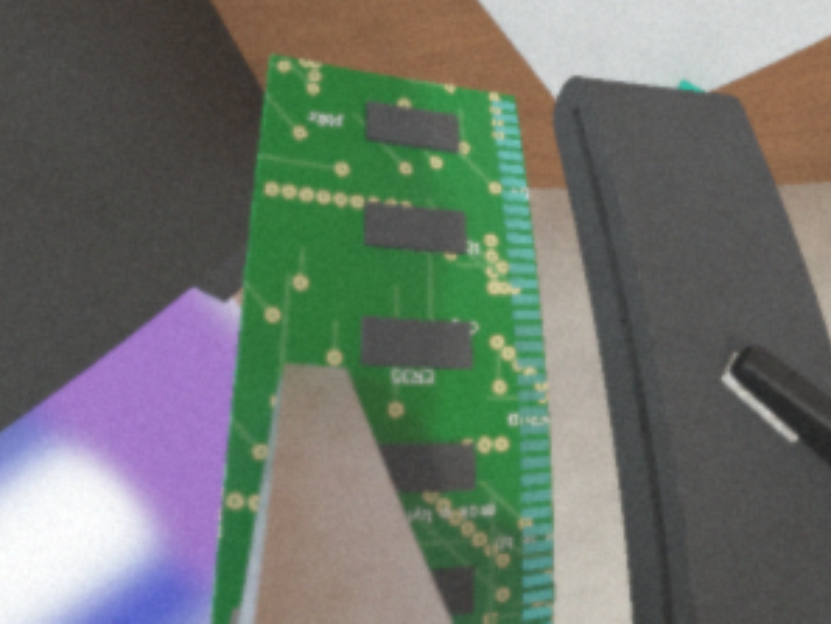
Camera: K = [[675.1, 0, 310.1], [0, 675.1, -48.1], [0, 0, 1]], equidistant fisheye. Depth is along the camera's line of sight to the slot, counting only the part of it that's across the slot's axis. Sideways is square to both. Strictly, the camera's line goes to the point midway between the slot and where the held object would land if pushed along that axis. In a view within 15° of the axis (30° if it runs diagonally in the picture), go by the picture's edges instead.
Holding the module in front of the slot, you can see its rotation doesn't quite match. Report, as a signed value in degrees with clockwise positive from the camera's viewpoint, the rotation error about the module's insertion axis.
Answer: +5 degrees

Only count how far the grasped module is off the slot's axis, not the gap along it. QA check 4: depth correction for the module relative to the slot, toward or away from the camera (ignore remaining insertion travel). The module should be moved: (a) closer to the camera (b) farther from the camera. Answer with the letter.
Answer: b

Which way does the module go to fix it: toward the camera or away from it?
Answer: Away from the camera, 5.8 mm.

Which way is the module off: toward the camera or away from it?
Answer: Toward the camera, 5.8 mm.

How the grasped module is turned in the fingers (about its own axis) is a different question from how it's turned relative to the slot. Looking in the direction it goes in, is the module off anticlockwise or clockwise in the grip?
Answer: clockwise

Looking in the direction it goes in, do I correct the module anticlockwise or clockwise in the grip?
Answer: anticlockwise

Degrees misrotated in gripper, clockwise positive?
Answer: +26°

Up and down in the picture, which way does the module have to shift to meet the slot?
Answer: Up

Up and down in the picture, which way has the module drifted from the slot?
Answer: Down

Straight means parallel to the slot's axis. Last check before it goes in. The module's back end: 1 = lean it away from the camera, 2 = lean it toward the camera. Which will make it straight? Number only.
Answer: 1
